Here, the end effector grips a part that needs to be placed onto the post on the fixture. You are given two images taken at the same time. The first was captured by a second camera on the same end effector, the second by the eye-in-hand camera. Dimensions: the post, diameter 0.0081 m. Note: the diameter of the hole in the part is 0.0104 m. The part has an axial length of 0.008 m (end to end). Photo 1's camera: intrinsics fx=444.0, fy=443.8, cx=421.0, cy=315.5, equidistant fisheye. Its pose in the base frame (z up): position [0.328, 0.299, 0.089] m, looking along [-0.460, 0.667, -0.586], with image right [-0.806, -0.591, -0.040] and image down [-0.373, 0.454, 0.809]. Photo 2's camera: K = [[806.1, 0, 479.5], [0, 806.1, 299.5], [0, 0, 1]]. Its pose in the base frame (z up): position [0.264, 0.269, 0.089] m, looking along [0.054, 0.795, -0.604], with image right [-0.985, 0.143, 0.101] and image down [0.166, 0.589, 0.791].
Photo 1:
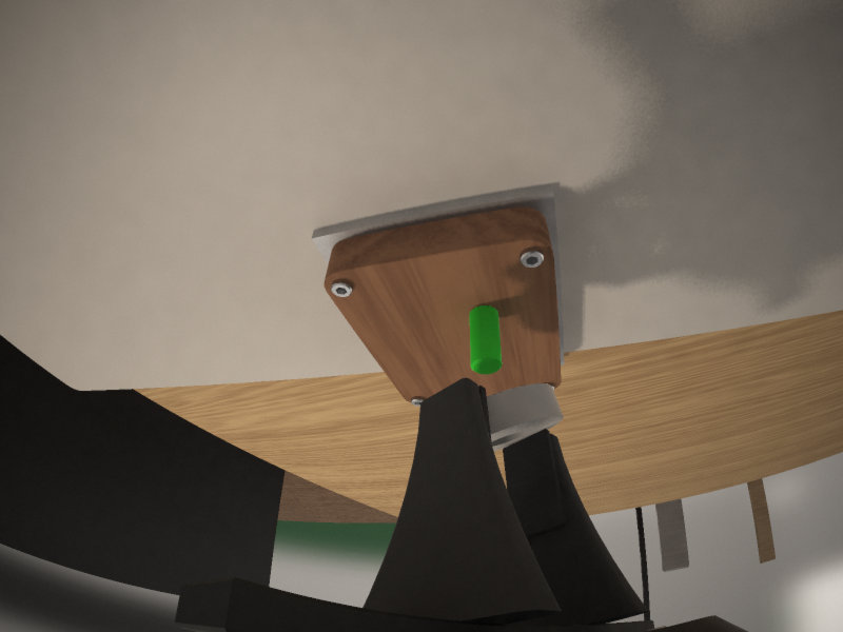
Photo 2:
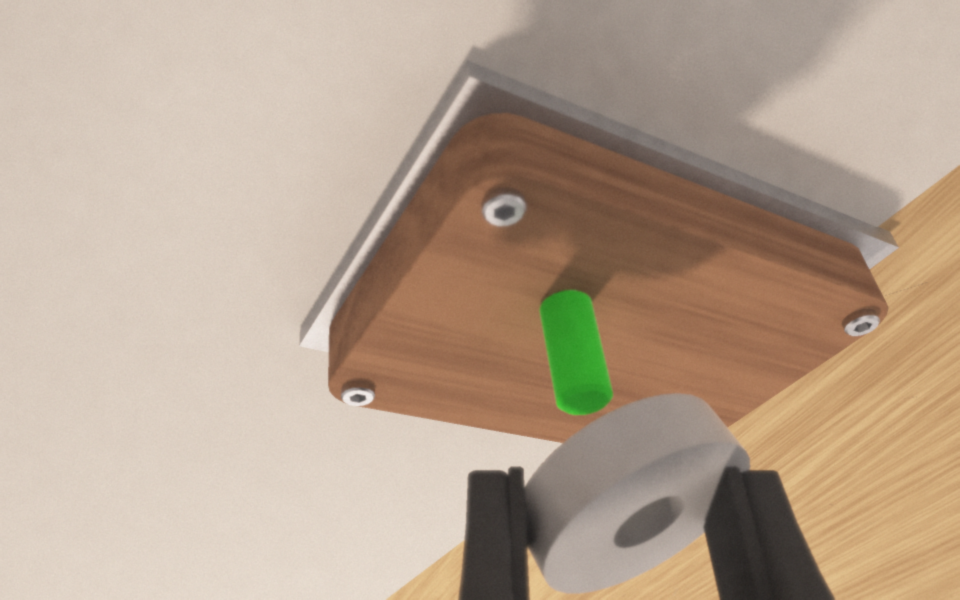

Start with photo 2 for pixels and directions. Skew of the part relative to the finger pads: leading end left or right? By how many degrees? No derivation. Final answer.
24 degrees left

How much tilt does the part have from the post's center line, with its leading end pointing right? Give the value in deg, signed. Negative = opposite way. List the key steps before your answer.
Leading end at (615, 471)
10 mm back along its center line: (657, 534)
If it were straight, that would be at (632, 545)
The difference has a component of 27.2 px right
At about 8.12 px/mm, that's 27.2 / 8.12 = 3.3 mm
Its back end leans asin(3.3 / 10) = 19° that way, so its leading end points left
=> -19

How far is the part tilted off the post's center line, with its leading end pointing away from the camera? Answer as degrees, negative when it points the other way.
3
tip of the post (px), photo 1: (486, 368)
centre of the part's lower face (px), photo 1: (495, 408)
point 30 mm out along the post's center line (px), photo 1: (489, 482)
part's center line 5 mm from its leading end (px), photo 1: (501, 427)
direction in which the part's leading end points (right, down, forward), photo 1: [-0.27, -0.85, 0.45]
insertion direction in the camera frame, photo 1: [0.04, -0.81, 0.59]
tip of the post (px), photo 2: (585, 403)
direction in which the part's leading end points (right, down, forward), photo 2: [-0.41, -0.64, 0.65]
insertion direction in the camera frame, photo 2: [-0.10, -0.79, 0.60]
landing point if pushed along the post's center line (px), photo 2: (599, 399)
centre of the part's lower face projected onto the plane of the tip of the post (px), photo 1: (493, 369)

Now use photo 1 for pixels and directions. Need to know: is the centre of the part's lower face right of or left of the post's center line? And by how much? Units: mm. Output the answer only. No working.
1.8 mm right

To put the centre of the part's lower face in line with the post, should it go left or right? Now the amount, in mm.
1.8 mm left
